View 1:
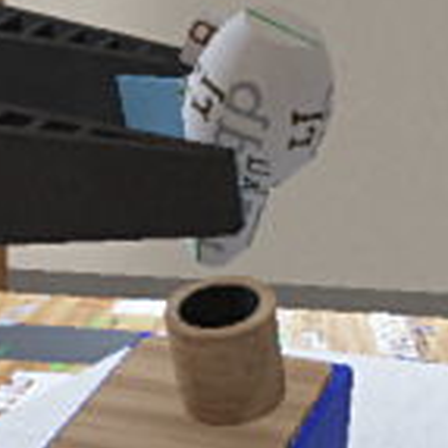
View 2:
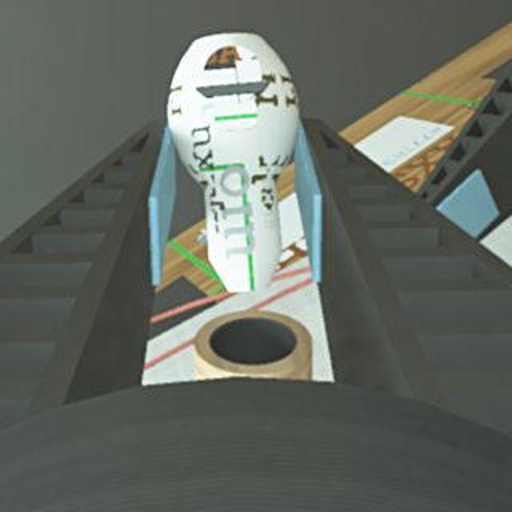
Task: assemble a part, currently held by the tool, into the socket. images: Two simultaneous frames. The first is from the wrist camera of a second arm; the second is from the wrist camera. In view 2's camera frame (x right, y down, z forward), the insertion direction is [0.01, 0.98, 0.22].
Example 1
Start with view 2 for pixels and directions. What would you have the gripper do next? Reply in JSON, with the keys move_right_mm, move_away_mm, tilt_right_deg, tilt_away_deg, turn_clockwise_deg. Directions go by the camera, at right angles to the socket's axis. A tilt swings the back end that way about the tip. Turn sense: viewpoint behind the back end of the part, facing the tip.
{"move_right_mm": 0.7, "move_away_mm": 0.7, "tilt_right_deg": 5, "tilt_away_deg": -23, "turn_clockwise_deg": 0}
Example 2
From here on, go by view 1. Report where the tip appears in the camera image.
[209, 254]
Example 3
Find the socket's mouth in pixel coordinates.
[218, 305]
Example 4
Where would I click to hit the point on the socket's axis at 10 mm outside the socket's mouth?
[212, 265]
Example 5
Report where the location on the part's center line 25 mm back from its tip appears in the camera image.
[241, 155]
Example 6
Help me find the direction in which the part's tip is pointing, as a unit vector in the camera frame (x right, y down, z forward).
[-0.24, 0.68, 0.69]
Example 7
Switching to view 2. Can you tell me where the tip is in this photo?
[249, 289]
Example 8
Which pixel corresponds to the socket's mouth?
[253, 340]
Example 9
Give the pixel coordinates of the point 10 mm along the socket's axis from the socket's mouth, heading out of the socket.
[252, 296]
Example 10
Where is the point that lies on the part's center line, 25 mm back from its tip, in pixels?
[238, 167]
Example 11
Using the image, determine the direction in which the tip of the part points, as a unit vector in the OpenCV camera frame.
[0.09, 0.98, -0.19]
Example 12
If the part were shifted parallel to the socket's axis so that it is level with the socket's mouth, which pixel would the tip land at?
[249, 342]
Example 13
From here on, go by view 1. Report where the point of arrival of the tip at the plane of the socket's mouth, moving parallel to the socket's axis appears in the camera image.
[217, 302]
